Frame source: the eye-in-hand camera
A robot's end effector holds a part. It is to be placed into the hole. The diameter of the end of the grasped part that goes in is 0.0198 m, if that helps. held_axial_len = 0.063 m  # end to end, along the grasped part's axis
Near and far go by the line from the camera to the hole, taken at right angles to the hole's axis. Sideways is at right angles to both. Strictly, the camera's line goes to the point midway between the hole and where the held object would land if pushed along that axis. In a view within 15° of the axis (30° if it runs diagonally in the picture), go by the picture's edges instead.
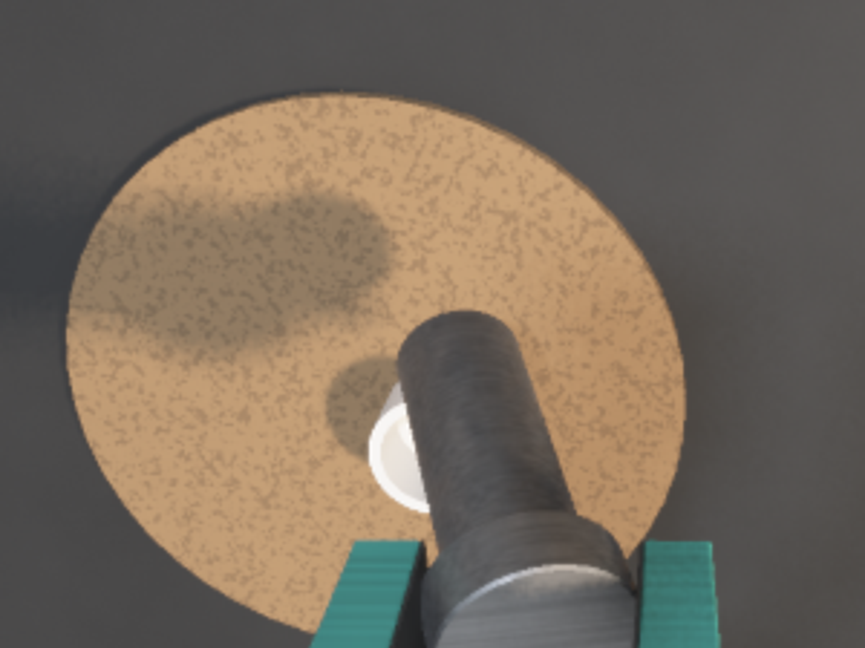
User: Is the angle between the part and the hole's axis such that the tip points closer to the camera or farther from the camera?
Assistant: closer
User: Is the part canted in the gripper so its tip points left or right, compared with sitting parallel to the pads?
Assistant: left
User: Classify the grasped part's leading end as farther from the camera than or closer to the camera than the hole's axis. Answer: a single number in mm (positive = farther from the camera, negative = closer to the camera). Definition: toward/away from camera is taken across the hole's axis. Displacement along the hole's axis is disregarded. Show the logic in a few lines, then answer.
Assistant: Tip at (456, 353), hole at (435, 458)
Gap along the axis ≈ 22.9 mm
Pushed straight in, it lands at (477, 298)
Its miss has a component of 163.9 px closer to the camera
Scale that way ≈ 4.8 px/mm
Offset = 163.9 / 4.8 = 34.1 mm
So: -34.1
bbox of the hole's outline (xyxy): [380, 409, 490, 504]
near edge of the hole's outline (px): (451, 413)
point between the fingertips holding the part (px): (536, 585)
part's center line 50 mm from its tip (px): (519, 572)
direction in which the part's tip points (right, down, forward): [-0.30, -0.65, 0.70]
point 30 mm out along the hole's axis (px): (404, 545)
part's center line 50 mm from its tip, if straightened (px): (394, 516)
